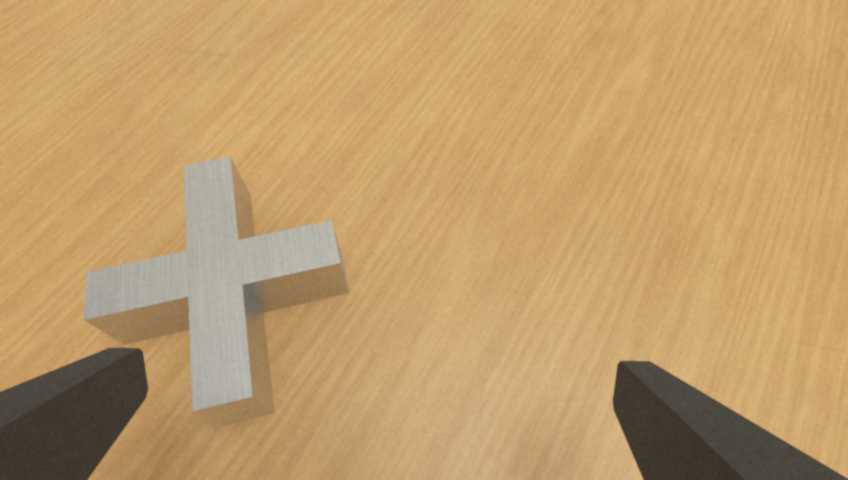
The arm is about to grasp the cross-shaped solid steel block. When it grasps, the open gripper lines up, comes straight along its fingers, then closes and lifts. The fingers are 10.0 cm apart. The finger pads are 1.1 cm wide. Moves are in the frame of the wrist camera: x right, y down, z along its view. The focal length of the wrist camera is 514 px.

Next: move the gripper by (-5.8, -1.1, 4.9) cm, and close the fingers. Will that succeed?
Yes.

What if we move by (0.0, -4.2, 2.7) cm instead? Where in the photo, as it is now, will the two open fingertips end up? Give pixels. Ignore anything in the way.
(199, 185) and (577, 193)

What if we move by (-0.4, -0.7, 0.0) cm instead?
(127, 338) and (596, 350)

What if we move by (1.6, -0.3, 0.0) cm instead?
(219, 357) and (689, 369)
